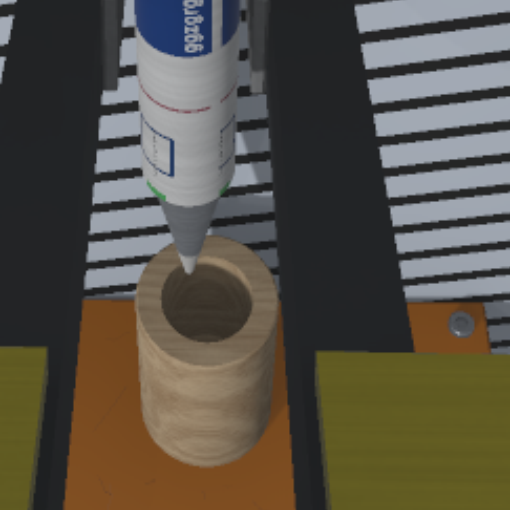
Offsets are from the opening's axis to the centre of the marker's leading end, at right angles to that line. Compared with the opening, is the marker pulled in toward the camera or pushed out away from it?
Pushed out
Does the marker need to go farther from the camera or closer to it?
Closer to the camera, by 4 mm.
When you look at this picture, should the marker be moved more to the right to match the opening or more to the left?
right
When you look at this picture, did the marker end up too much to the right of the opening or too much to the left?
left
